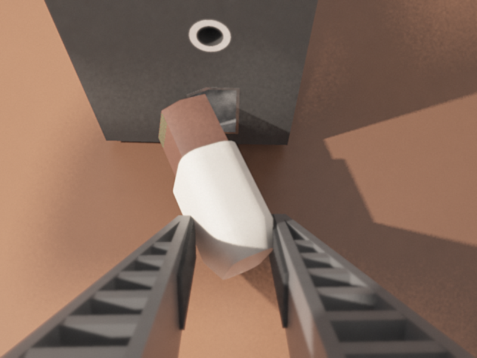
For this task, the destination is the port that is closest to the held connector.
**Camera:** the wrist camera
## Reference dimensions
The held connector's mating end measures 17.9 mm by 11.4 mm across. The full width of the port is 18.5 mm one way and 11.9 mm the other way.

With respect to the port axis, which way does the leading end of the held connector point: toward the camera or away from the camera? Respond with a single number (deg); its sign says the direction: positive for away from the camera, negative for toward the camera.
-4
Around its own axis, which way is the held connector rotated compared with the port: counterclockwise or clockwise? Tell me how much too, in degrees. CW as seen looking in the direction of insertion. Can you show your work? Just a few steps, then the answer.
Across its leading end, its midline runs from (159, 124) to (199, 113)
Matched to the port, that would run from (159, 126) to (200, 111)
So it's rolled about 11° clockwise
=> clockwise, 11°
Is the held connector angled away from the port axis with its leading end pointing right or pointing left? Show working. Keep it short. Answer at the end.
Leading end at (180, 118)
30 mm back along its center line: (225, 218)
If it were straight, that would be at (169, 223)
The difference has a component of 55.8 px right
At about 4.22 px/mm, that's 55.8 / 4.22 = 13.2 mm
Its rear end leans asin(13.2 / 30) = 26° that way, so its leading end points left
=> left
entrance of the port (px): (213, 111)
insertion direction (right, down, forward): [0.02, -0.88, 0.48]
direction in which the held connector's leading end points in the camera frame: [-0.41, -0.85, 0.33]
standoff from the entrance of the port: 2.8 mm
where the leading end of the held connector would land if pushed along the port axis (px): (180, 110)
